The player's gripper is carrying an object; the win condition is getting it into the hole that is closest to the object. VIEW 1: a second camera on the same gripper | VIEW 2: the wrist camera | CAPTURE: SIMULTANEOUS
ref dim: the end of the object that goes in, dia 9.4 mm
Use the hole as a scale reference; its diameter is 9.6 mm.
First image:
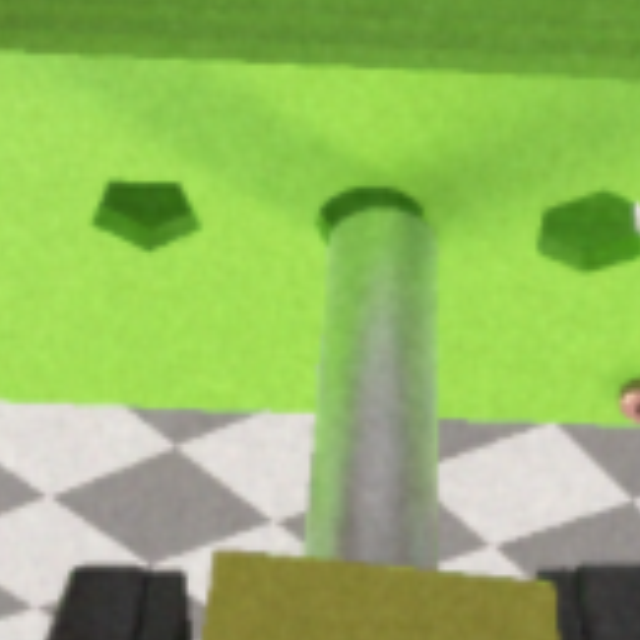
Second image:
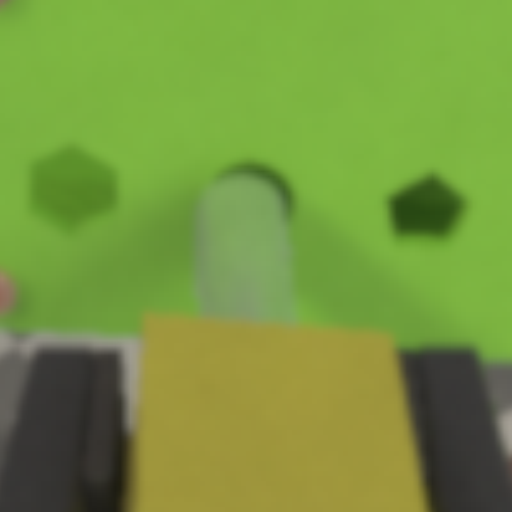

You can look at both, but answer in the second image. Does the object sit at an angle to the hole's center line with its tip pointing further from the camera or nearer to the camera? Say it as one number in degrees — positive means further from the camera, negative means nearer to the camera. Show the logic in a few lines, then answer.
Tip at (240, 213)
30 mm back along its center line: (250, 376)
If it were straight, that would be at (238, 361)
The difference has a component of 15.2 px further from the camera
At about 9.23 px/mm, that's 15.2 / 9.23 = 1.6 mm
Its rear end leans asin(1.6 / 30) = 3° that way, so its tip points nearer to the camera
So: -3
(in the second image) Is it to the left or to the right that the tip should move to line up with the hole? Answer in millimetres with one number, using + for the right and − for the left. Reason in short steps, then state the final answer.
Tip at (240, 213), hole at (250, 202)
Gap along the axis ≈ 2.7 mm
Pushed straight in, it lands at (240, 202)
Its miss has a component of 9.5 px to the left
Scale that way ≈ 9.2 px/mm
Offset = 9.5 / 9.2 = 1.0 mm
So: 1.0
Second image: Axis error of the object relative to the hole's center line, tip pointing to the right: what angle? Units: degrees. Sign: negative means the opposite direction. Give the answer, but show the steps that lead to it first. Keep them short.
Tip at (240, 213)
30 mm back along its center line: (250, 376)
If it were straight, that would be at (238, 361)
The difference has a component of 12.8 px to the right
At about 10.9 px/mm, that's 12.8 / 10.9 = 1.2 mm
Its rear end leans asin(1.2 / 30) = 2° that way, so its tip points to the left
So: -2
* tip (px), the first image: (383, 248)
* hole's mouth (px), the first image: (371, 223)
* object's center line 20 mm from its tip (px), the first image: (375, 443)
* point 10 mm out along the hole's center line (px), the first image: (371, 317)
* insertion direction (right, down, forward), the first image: [0.01, -0.68, 0.74]
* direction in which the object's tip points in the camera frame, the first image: [0.04, -0.63, 0.77]
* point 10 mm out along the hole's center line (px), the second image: (250, 245)
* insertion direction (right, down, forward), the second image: [0.00, -0.53, 0.85]
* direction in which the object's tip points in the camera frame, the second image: [-0.04, -0.57, 0.82]
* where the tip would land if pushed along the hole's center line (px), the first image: (383, 223)
